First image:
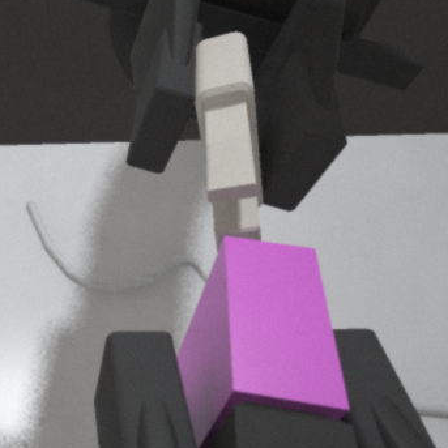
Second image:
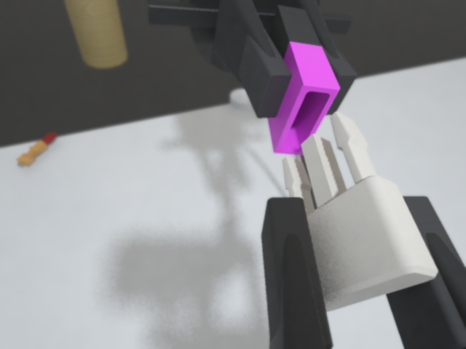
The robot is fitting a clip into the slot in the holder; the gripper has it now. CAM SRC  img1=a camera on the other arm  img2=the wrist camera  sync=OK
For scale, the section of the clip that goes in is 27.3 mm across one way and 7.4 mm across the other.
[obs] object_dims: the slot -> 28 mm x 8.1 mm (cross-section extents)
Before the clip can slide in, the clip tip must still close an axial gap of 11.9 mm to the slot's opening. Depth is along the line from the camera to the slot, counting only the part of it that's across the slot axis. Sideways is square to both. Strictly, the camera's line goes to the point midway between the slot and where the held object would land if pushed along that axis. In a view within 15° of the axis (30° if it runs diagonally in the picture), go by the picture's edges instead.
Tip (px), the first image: (238, 242)
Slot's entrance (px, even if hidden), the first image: (234, 309)
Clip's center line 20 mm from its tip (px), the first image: (232, 171)
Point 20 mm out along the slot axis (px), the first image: (229, 226)
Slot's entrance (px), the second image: (303, 124)
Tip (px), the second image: (315, 141)
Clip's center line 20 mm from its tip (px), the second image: (331, 194)
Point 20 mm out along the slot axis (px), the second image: (316, 169)
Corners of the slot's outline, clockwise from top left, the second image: (307, 90), (331, 93), (300, 152), (280, 150)
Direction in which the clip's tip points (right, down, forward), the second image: [-0.05, -0.79, 0.61]
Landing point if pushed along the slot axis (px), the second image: (307, 116)
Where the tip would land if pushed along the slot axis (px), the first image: (242, 294)
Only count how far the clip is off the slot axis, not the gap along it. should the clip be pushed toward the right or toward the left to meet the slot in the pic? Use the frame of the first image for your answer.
toward the left
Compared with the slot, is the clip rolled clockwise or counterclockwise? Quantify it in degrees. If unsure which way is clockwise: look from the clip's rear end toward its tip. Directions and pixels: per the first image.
21° clockwise
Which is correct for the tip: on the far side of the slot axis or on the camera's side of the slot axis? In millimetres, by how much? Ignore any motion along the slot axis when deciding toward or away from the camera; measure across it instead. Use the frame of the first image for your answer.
4 mm to the camera's side
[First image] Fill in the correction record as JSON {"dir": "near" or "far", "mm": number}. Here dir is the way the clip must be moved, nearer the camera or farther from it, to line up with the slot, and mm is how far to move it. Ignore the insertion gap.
{"dir": "far", "mm": 4}
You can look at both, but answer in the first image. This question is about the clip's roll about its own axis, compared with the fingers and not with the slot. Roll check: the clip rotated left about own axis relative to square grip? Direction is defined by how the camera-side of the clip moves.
Yes
